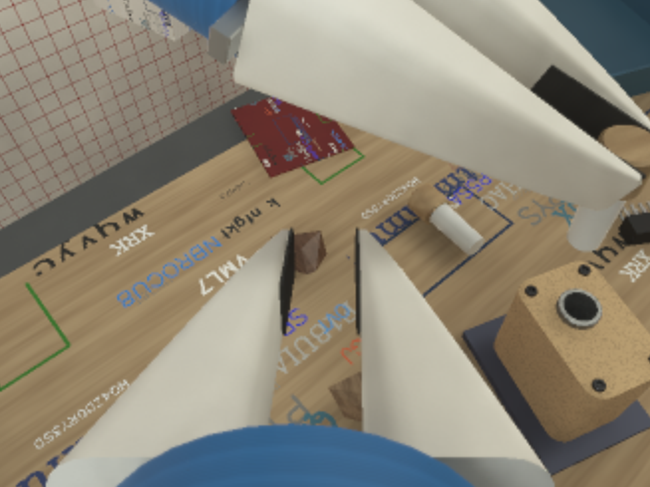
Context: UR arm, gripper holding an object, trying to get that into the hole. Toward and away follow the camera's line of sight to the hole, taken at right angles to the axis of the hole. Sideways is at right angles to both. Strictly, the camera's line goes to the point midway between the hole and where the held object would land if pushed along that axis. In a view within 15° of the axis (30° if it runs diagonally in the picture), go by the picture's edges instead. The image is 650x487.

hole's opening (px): [580, 306]
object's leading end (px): [583, 238]
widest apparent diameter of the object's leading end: 35 px
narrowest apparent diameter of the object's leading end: 24 px
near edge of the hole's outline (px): [573, 318]
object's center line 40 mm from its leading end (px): [625, 154]
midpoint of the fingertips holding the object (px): [630, 171]
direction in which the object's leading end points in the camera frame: [0.01, 0.61, 0.80]
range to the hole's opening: 24.7 cm
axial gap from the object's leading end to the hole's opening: 3.40 cm
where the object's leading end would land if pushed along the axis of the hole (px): [554, 290]
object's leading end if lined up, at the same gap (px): [613, 255]
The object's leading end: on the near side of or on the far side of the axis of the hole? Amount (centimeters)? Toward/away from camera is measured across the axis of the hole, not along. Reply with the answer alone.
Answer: far side, 0.06 cm
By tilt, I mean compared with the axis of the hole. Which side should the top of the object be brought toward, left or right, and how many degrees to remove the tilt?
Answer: Right, 2°
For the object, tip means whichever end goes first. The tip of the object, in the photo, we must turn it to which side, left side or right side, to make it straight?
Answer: left
